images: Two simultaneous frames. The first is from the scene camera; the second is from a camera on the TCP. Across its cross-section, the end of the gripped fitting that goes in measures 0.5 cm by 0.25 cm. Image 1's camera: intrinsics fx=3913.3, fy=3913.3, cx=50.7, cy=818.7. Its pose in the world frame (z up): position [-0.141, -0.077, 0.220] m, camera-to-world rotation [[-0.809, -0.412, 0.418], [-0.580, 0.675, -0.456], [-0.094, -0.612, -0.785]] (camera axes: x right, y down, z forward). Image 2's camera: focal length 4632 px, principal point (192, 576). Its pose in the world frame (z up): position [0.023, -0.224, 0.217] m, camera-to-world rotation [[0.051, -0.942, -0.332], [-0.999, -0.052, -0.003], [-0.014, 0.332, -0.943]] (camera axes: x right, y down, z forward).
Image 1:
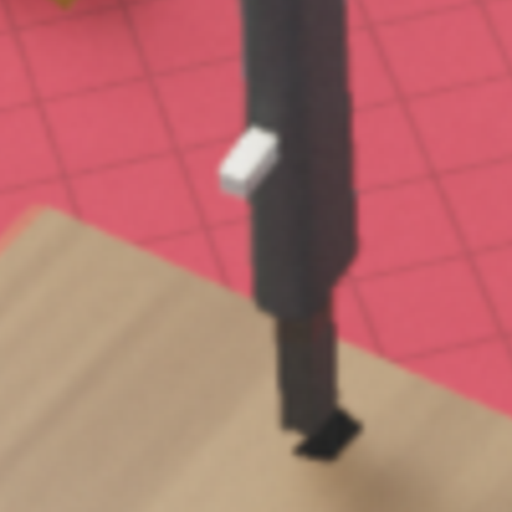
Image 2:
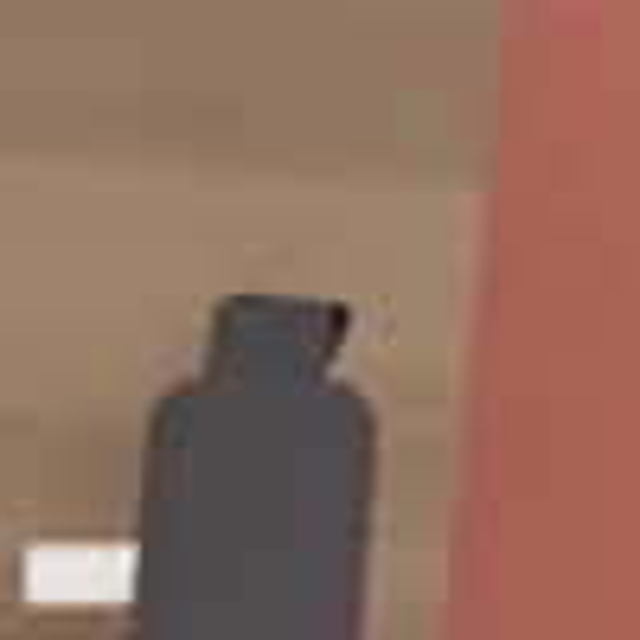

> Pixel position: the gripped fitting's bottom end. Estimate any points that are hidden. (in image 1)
(312, 412)

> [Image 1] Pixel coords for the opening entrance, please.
(330, 436)

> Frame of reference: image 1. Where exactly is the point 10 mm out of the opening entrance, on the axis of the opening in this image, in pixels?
(325, 333)

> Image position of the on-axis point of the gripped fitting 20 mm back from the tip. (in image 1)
(302, 205)

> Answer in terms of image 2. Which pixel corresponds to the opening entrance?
(286, 332)

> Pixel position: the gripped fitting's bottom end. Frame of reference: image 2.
(272, 326)

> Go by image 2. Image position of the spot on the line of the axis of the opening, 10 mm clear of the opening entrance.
(287, 400)

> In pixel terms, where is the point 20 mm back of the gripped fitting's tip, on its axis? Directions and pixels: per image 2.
(257, 486)

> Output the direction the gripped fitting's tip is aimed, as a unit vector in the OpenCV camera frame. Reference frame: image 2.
[0.04, -0.36, 0.93]

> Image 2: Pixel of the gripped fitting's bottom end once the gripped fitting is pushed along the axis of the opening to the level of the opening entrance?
(271, 310)

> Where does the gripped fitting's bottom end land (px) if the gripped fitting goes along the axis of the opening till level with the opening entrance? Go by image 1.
(313, 438)

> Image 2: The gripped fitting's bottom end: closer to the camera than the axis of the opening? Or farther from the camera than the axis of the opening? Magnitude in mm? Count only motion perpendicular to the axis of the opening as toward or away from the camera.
1.0 mm closer

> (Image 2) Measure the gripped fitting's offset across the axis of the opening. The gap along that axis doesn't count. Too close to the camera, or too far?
Too close.

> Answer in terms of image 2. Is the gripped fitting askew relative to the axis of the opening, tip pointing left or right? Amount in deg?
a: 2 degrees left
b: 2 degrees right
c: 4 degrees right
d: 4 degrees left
b

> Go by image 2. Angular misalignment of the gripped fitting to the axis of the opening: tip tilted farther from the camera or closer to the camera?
Closer

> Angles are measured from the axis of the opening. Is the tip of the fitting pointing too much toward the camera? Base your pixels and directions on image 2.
Yes
